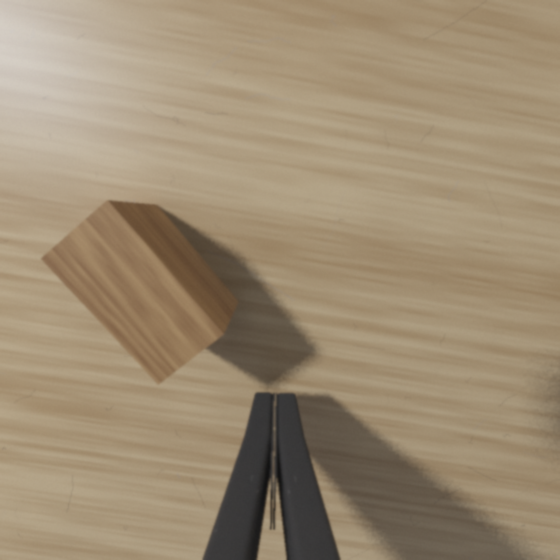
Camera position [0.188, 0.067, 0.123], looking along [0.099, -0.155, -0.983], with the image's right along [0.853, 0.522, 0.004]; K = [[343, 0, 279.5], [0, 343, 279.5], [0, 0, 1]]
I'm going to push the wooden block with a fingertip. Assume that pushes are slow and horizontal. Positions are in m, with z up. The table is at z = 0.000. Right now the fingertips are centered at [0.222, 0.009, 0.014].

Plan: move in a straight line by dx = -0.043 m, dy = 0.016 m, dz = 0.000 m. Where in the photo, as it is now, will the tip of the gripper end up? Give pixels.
[189, 313]

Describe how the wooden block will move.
It slides along with almost no turn.
